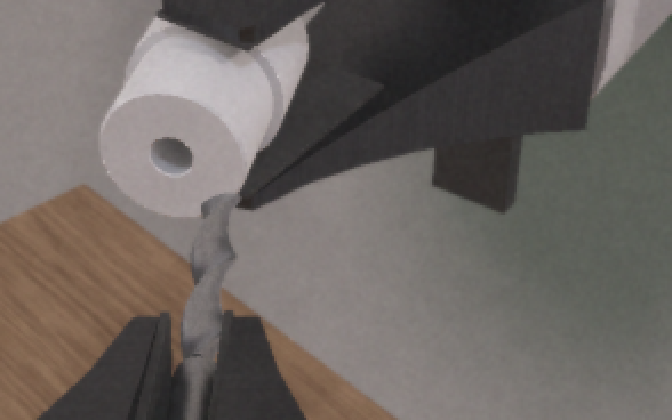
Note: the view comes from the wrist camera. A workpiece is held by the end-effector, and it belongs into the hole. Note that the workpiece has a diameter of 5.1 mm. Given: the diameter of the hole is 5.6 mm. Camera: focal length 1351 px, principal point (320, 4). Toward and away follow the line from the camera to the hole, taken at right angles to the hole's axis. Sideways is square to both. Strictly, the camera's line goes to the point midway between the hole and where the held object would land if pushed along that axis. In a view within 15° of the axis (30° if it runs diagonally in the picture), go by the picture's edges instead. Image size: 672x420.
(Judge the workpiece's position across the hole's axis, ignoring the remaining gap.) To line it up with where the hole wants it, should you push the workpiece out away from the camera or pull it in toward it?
Push out

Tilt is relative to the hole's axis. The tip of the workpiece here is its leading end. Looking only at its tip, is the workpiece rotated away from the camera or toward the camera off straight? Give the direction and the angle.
Away from the camera, 8.3°

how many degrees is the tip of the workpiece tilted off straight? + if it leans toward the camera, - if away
-8.3°

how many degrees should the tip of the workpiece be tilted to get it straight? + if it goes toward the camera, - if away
+8.3°

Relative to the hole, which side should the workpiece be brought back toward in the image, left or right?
Left

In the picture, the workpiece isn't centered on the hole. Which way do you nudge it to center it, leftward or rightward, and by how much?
Leftward, 7.8 mm

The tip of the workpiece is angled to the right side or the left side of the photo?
It is angled to the left side.

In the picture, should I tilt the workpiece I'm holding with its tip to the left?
No
